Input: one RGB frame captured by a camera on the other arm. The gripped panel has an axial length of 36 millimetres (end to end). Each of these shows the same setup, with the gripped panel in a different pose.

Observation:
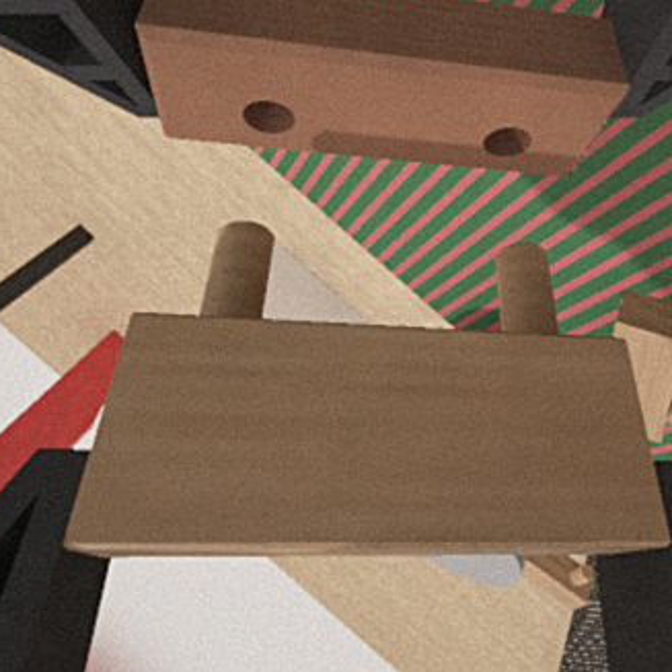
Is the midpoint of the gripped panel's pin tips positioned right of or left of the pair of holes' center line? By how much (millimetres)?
0.0 mm

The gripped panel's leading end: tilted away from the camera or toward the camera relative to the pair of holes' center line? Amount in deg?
0 degrees

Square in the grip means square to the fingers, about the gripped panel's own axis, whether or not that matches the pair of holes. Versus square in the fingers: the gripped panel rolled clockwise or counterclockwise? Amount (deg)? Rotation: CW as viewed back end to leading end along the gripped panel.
0 degrees

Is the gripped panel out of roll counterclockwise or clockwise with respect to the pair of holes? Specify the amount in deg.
0 degrees
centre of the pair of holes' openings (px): (392, 130)
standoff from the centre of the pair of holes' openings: 20.3 mm

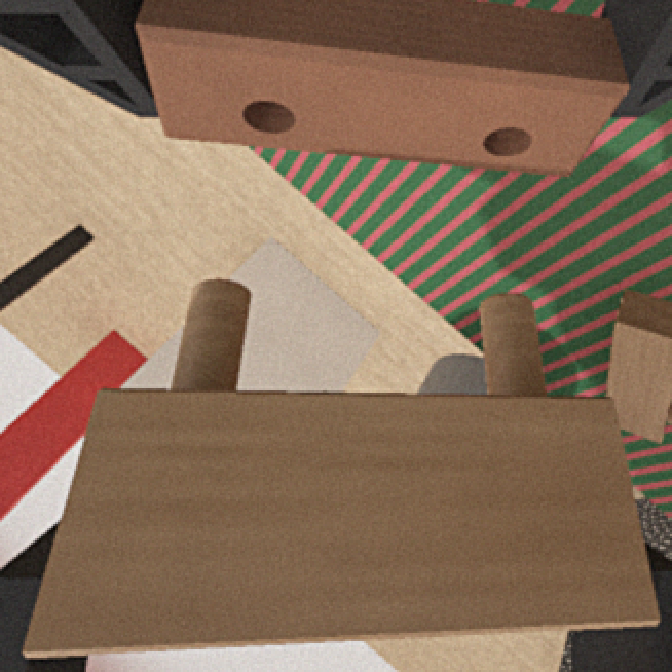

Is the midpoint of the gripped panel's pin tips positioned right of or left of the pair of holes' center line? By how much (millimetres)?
left, 2.4 mm

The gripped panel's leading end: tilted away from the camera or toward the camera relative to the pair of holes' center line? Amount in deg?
0 degrees

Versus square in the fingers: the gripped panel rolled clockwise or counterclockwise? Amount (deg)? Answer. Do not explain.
0 degrees

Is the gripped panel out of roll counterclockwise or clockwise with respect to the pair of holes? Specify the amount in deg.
0 degrees
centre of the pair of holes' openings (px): (392, 130)
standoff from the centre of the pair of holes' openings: 27.1 mm

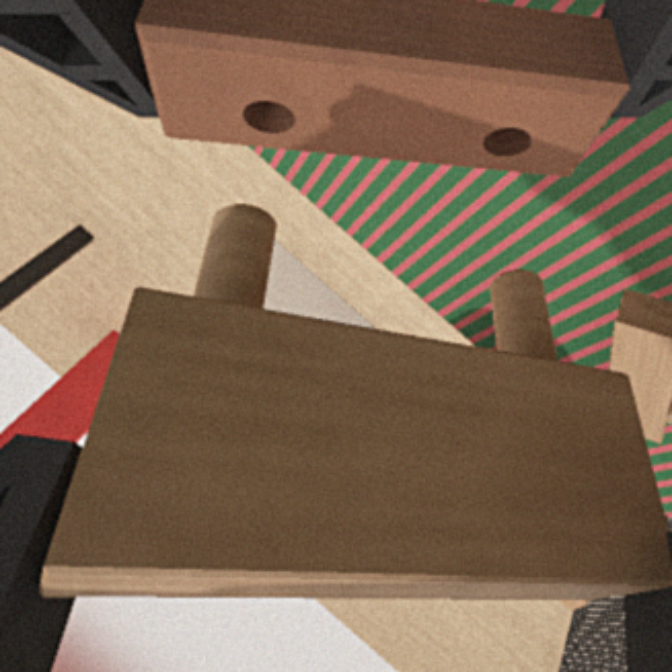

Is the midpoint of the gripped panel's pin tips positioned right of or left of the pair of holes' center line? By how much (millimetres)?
right, 0.5 mm

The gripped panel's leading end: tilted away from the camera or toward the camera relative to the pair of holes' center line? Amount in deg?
away, 5 degrees

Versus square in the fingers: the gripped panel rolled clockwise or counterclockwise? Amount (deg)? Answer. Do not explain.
clockwise, 15 degrees

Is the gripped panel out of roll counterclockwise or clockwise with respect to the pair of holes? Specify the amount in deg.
clockwise, 16 degrees
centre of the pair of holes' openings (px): (392, 130)
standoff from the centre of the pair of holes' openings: 23.6 mm

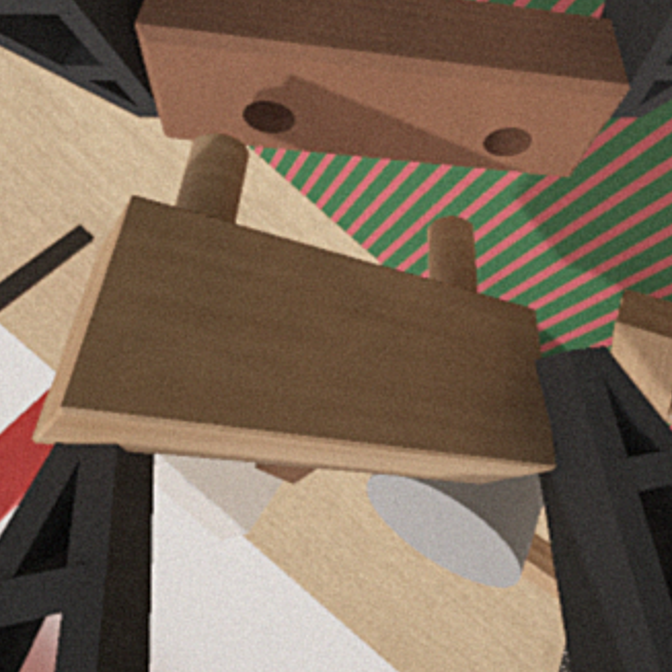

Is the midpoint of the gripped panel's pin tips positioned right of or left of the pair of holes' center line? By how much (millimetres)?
left, 6.4 mm

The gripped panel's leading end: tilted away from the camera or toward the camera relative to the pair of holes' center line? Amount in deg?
0 degrees

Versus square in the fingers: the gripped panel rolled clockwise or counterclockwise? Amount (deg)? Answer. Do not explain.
clockwise, 26 degrees

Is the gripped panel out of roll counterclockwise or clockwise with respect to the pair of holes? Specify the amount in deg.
clockwise, 25 degrees
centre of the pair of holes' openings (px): (392, 130)
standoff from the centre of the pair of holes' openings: 11.3 mm
